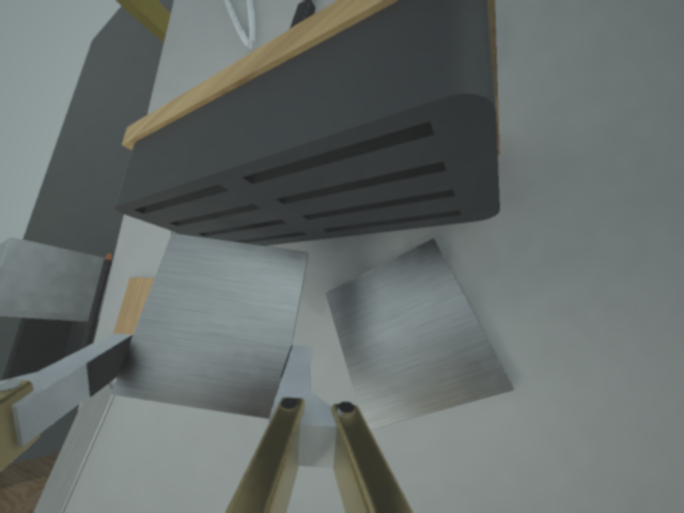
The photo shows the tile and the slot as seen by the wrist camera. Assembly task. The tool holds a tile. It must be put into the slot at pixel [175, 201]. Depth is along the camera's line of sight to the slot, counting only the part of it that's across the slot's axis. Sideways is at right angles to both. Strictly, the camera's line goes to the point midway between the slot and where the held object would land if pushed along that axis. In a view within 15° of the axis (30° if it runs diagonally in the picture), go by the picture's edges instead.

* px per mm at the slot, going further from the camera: 0.9
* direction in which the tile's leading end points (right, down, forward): [0.14, -0.93, 0.35]
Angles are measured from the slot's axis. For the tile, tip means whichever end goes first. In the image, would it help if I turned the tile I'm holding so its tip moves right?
No
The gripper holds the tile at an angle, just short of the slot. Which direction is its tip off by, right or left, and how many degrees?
Right, 5.6 degrees
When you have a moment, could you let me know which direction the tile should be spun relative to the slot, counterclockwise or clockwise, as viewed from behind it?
Counterclockwise
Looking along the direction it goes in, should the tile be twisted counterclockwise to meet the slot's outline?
Yes.
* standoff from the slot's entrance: 0.0136 m
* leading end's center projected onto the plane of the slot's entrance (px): [245, 216]
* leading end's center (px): [240, 244]
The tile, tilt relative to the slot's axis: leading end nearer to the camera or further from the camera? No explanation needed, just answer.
further
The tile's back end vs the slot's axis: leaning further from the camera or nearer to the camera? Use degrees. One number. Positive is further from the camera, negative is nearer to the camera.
-3.7
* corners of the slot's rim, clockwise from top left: [132, 209], [218, 184], [229, 190], [143, 214]
